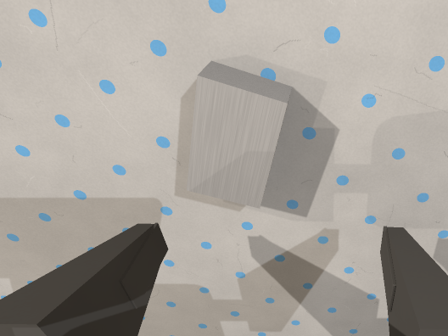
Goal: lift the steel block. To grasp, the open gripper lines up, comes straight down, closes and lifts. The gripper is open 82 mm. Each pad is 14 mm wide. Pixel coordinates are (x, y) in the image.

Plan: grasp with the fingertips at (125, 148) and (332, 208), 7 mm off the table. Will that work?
Yes.
